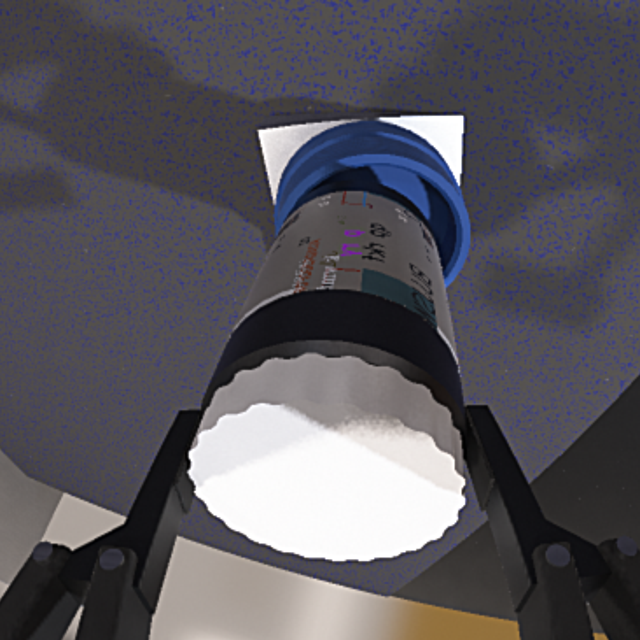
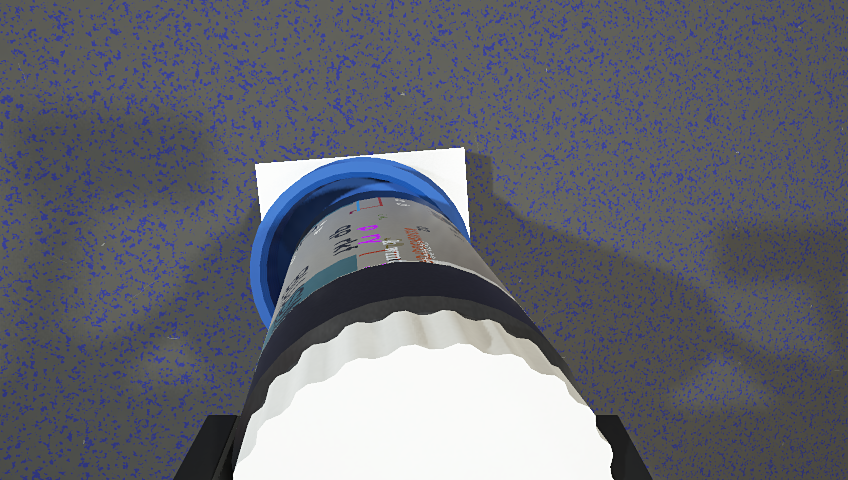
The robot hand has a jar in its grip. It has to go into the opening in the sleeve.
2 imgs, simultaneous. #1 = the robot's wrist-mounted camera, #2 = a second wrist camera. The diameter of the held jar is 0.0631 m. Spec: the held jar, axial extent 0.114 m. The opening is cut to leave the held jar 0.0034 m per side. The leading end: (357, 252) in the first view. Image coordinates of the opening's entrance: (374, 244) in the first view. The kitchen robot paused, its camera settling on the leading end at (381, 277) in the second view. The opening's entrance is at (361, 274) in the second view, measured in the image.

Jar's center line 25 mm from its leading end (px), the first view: (353, 283)
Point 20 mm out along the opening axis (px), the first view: (378, 273)
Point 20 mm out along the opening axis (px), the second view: (356, 286)
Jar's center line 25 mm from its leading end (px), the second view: (386, 304)
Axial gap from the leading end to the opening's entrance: 6 mm
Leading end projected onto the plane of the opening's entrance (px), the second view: (382, 274)
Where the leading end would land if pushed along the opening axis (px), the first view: (356, 244)
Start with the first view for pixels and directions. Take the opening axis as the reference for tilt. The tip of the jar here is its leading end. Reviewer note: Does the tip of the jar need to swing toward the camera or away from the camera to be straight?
The tip needs to swing 9° toward the camera.
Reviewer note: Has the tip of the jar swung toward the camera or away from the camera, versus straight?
The tip has swung 9° away from the camera.
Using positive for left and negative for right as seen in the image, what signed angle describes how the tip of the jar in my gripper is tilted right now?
-5°
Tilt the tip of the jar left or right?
Left
